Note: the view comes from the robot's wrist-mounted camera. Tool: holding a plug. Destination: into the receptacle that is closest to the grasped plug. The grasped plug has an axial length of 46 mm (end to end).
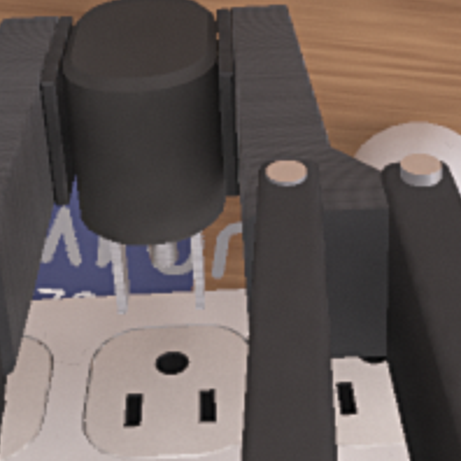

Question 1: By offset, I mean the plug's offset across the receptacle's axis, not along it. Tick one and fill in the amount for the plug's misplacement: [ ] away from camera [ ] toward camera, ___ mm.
Away from camera, 1.3 mm
